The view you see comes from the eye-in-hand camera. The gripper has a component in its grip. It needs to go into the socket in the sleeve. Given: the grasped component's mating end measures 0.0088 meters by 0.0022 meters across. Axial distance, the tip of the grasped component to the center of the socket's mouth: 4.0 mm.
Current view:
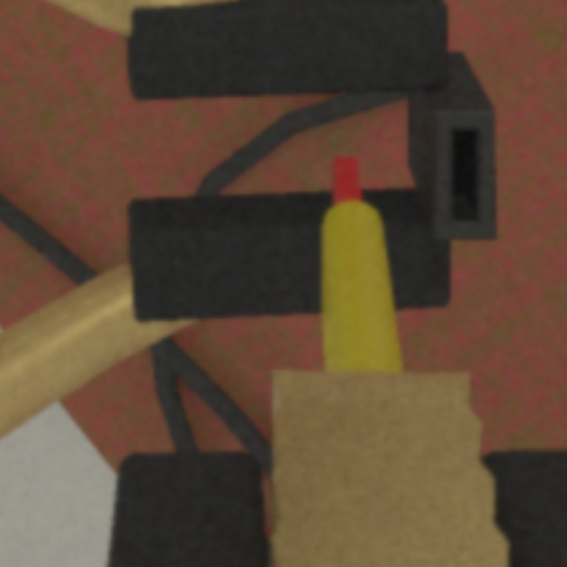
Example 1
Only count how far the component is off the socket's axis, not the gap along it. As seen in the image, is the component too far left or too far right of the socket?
Too far left
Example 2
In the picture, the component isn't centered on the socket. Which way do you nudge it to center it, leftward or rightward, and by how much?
Rightward, 11.7 mm
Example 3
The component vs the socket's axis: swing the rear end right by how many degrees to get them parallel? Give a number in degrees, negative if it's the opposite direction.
3
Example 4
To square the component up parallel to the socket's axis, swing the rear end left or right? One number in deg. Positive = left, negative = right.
-3
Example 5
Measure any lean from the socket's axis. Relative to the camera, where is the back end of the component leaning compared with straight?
Away from the camera
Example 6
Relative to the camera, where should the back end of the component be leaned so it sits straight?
Toward the camera
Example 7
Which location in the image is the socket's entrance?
[465, 176]
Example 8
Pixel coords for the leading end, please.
[345, 198]
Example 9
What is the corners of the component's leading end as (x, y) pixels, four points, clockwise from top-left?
[334, 156], [355, 156], [356, 241], [334, 240]
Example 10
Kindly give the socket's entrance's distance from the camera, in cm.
17.0 cm
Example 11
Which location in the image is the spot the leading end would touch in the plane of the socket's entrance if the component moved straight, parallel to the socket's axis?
[342, 184]
